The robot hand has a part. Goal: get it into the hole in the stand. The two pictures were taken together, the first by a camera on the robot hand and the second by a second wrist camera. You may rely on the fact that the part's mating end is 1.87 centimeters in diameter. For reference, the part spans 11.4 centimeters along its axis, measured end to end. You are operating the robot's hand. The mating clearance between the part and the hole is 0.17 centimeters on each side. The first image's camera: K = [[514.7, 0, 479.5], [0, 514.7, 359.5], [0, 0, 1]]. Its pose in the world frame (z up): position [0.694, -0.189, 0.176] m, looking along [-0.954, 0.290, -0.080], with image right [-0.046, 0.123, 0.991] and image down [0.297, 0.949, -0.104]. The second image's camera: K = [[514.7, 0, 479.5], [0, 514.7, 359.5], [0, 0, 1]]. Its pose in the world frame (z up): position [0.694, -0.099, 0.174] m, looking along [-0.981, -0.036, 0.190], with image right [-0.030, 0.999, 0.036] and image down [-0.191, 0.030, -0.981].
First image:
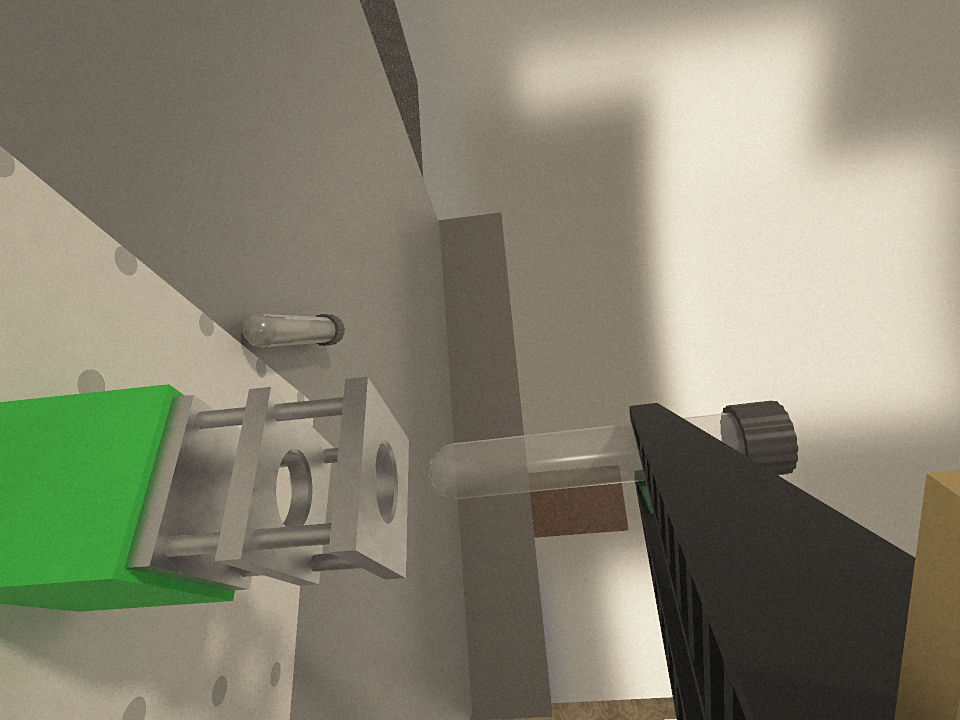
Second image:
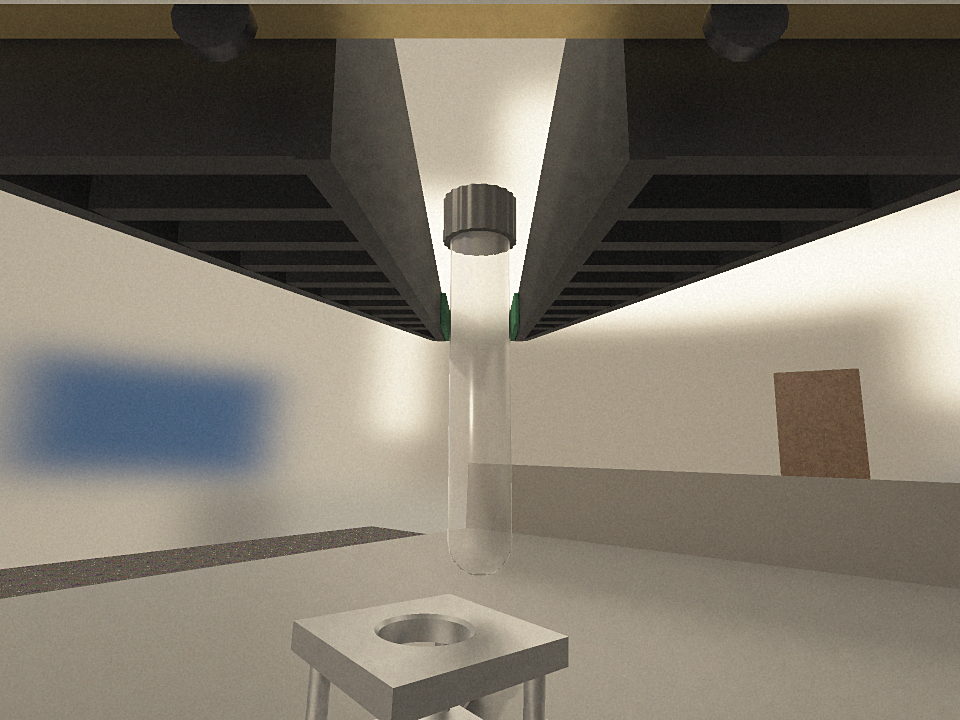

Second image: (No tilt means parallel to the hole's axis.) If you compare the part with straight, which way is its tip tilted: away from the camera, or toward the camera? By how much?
Away from the camera, 2 degrees

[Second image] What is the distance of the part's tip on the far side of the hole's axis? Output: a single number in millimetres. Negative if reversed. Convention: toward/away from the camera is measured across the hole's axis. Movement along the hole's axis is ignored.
+23

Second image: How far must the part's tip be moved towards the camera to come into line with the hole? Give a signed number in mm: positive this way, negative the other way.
+23

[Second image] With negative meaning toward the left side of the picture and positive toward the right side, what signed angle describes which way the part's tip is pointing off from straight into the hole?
+2°
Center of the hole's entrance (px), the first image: (387, 481)
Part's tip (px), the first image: (430, 473)
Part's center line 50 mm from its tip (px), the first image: (576, 458)
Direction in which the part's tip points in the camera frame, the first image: [-0.98, 0.13, 0.12]
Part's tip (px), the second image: (479, 574)
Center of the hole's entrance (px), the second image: (425, 628)
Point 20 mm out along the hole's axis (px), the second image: (430, 540)
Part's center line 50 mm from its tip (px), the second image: (479, 400)
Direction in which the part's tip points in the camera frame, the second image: [0.00, 0.99, -0.16]
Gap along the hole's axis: 8 mm
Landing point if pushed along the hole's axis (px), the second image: (479, 603)
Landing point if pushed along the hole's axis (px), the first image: (408, 475)
